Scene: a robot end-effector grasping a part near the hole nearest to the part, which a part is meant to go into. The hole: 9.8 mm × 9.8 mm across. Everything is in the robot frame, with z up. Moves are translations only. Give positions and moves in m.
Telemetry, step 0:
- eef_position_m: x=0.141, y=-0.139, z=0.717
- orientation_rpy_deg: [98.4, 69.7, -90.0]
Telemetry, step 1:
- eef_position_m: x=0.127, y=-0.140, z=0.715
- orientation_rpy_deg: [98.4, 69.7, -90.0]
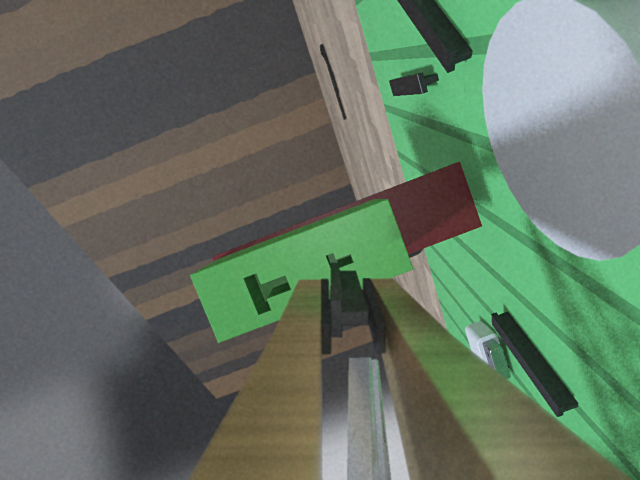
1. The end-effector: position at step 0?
x=0.141, y=-0.139, z=0.717
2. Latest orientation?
[98.4, 69.7, -90.0]
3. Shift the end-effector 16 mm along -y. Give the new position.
x=0.127, y=-0.156, z=0.715
